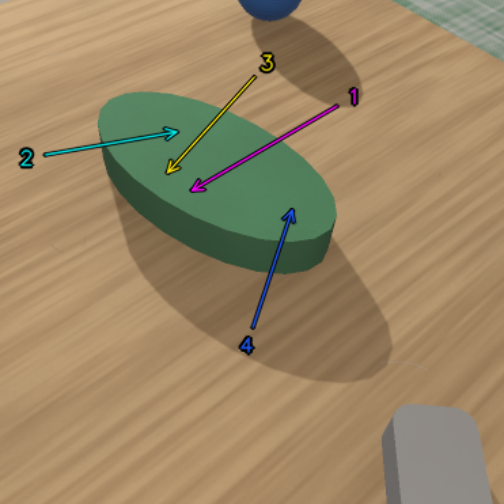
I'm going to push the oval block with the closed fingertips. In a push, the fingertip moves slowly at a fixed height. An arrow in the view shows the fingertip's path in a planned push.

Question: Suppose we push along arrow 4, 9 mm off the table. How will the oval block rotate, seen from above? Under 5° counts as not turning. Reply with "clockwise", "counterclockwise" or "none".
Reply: counterclockwise
